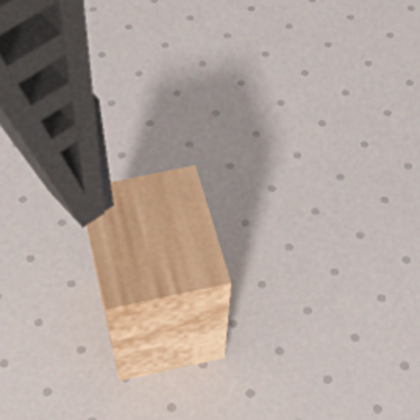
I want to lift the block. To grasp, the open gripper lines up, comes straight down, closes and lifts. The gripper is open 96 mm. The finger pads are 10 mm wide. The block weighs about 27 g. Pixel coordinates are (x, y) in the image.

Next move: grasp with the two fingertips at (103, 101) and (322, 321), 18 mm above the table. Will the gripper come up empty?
Yes
